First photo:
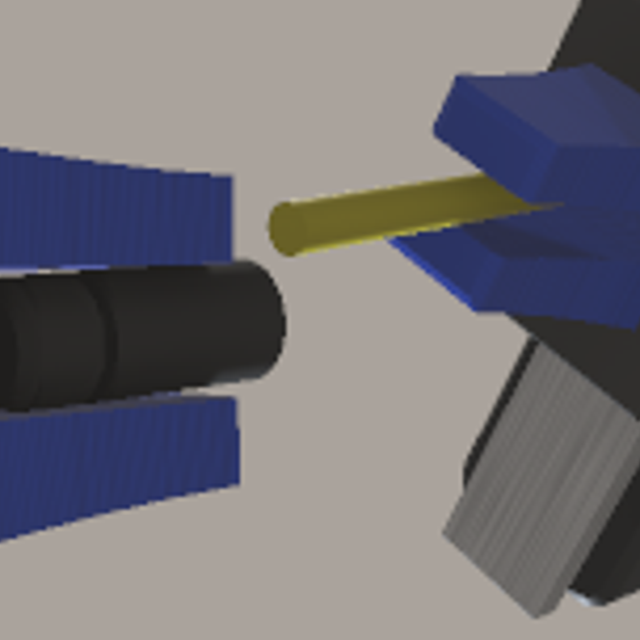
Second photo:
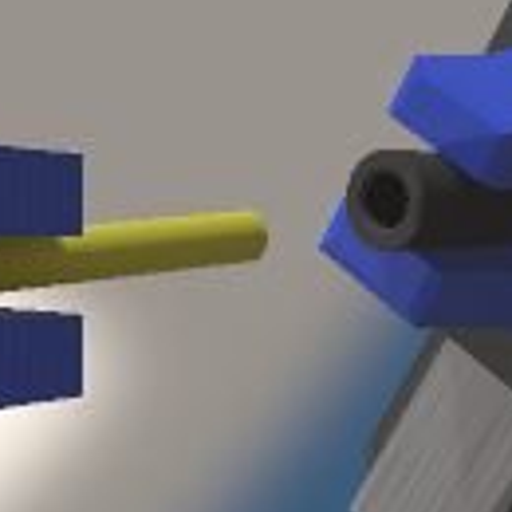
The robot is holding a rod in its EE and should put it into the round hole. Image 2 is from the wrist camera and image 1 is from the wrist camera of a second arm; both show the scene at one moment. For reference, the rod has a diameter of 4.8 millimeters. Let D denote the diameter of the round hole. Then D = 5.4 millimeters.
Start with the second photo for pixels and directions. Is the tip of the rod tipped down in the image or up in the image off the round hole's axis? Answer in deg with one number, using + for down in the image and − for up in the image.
-3
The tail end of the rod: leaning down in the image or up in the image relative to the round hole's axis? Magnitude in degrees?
down, 3 degrees
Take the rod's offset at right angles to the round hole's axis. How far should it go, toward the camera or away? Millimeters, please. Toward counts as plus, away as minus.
+8 mm
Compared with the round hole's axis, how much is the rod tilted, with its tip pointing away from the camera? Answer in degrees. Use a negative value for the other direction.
-4
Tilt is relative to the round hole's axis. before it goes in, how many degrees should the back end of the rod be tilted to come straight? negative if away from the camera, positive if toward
+4°
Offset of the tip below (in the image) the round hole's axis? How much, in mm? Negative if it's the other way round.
3
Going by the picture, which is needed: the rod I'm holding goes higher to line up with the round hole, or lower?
higher
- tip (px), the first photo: (287, 229)
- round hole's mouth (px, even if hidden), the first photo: (244, 319)
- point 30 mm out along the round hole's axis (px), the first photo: (480, 295)
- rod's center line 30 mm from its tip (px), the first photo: (492, 194)
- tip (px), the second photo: (250, 236)
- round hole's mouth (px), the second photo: (383, 200)
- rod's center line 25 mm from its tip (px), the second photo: (21, 261)
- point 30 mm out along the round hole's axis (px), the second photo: (138, 202)
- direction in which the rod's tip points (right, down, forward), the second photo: [0.75, -0.10, 0.65]
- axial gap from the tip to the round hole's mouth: 10 mm
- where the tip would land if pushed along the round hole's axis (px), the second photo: (322, 233)
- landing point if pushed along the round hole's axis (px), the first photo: (200, 233)
